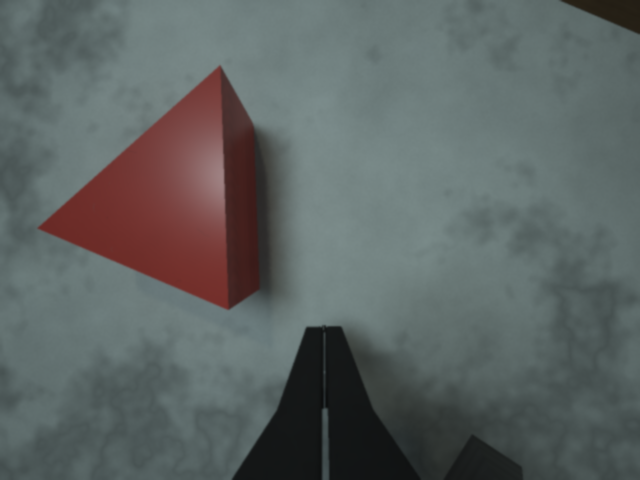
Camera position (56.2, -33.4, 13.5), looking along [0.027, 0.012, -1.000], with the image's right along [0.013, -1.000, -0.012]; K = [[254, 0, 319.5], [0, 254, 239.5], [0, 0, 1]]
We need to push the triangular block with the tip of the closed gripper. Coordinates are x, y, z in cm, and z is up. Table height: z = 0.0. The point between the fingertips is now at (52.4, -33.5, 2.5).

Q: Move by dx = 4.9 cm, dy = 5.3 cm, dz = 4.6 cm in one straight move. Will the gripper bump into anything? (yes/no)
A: no
